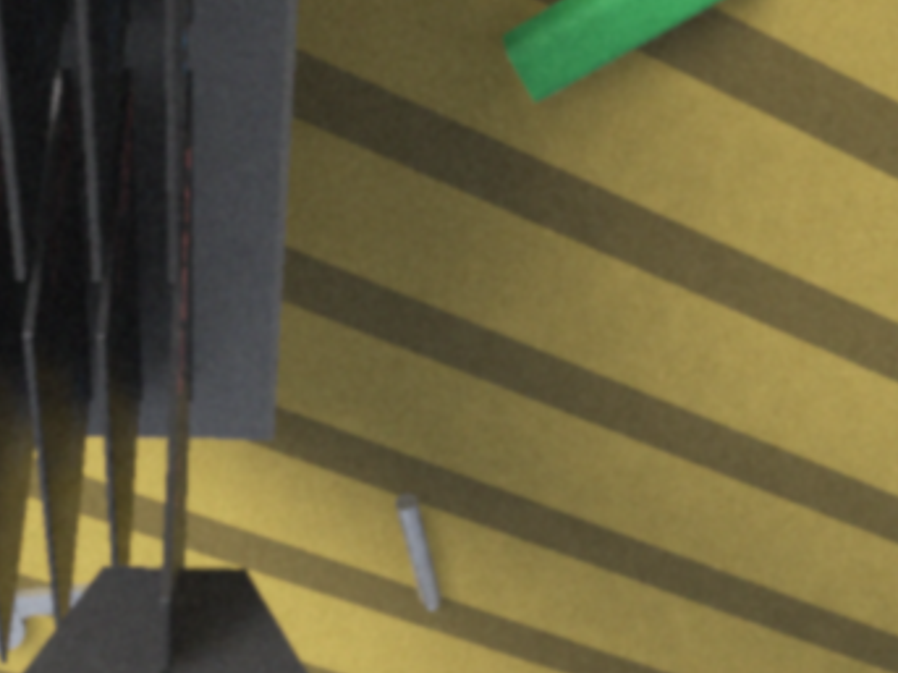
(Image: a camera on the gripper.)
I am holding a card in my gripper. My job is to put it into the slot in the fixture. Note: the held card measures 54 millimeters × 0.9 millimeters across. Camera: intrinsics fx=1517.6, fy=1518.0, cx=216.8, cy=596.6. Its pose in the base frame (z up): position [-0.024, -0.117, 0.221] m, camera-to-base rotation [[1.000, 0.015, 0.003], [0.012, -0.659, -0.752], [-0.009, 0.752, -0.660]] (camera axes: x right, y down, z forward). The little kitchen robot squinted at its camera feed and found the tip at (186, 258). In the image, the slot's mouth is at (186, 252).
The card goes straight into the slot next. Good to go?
Yes. It's lined up and straight, so guide it straight in.
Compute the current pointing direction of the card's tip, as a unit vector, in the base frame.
[0.00, 0.00, -1.00]
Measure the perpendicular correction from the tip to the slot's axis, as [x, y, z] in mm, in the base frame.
[-0.1, -0.1, 0.0]
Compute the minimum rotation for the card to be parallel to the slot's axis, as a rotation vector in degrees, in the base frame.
[0, 0, 0]
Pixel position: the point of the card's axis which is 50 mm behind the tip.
(177, 520)
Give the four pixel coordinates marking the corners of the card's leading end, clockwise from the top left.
(182, 88), (189, 88), (190, 400), (184, 400)
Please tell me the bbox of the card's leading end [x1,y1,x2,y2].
[182, 88, 190, 400]
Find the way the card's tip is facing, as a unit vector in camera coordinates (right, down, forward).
[0.01, -0.75, 0.66]
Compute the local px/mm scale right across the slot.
7.3
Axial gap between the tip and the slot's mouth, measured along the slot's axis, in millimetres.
1.6 mm
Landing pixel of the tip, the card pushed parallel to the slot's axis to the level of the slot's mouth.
(187, 251)
